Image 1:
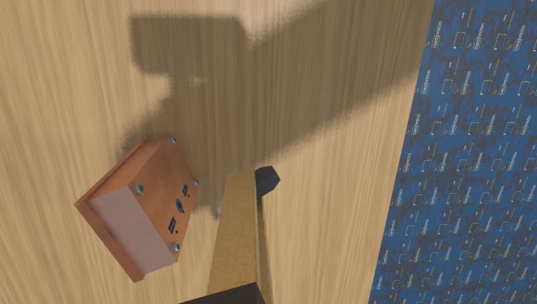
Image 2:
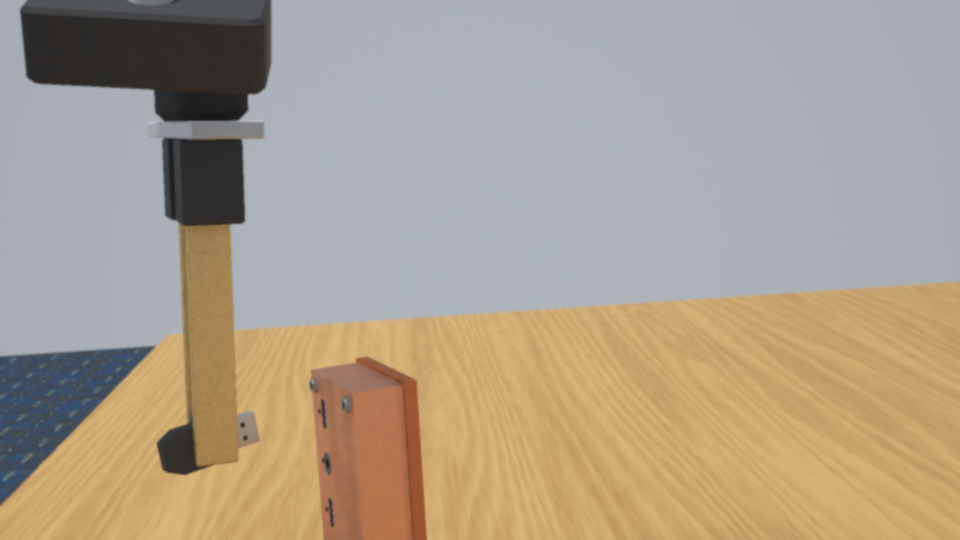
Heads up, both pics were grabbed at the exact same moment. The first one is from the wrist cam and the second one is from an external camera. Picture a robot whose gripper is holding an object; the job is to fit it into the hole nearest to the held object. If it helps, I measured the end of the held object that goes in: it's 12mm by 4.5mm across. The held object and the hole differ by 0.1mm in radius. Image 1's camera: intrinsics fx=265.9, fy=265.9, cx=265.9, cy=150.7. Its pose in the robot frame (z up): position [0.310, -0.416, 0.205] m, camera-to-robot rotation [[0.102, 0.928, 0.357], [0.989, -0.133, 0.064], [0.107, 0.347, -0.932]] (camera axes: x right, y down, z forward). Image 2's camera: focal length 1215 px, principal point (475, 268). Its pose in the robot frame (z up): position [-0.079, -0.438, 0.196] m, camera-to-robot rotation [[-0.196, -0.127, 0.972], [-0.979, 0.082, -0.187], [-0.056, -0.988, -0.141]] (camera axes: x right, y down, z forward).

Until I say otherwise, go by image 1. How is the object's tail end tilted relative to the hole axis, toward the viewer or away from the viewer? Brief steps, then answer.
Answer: If it were straight, the object would be seen about 75° from end-on
It's seen about 77° from end-on
Its tail end leans 77 - 75 = 2° away from the viewer, so its tip points toward the viewer
Final answer: away
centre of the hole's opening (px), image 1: (172, 225)
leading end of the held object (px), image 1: (218, 207)
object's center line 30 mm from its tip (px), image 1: (263, 179)
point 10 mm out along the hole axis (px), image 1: (188, 218)
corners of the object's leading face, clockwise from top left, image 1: (215, 199), (219, 205), (221, 215), (216, 209)
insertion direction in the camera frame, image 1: [-0.93, 0.36, 0.03]
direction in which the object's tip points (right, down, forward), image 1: [-0.86, 0.51, -0.04]
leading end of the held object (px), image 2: (255, 425)
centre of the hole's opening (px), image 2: (323, 414)
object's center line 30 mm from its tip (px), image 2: (182, 450)
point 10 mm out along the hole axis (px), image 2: (299, 418)
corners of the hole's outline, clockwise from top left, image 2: (320, 398), (324, 400), (326, 430), (323, 427)
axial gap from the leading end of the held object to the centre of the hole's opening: 28.2 mm
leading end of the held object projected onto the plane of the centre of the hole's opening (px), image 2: (323, 414)
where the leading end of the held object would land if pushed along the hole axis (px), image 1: (172, 225)
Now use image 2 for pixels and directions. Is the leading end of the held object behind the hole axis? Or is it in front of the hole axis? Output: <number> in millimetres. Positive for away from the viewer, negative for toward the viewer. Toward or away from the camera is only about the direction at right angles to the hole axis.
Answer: -0.1
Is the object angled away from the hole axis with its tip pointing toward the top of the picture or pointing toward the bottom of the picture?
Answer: up
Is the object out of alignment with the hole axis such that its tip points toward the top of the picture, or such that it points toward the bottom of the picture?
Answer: up
